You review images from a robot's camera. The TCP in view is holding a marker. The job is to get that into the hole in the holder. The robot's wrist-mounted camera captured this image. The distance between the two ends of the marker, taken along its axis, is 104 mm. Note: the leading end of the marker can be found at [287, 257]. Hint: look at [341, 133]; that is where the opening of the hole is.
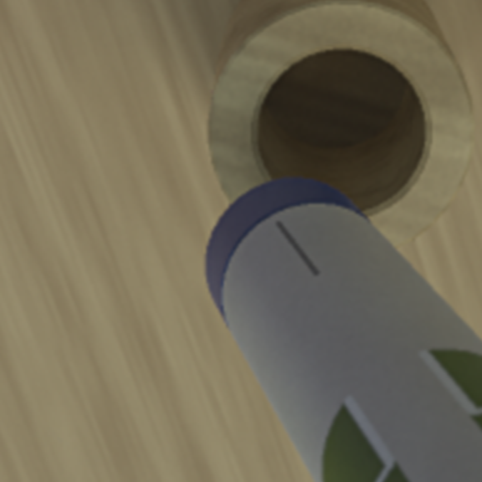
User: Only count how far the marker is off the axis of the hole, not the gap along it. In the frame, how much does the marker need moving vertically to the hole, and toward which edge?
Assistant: 9.2 mm, toward the top edge
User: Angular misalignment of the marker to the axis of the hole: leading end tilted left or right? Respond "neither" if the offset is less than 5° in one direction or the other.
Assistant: Left
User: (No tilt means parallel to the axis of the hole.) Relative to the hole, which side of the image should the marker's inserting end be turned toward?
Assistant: Right
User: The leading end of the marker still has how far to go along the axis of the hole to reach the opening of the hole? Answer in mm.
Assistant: Unclear from nearly end-on: probably 8 to 27 mm. A look from the side would settle it.
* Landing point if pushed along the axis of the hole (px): [286, 222]
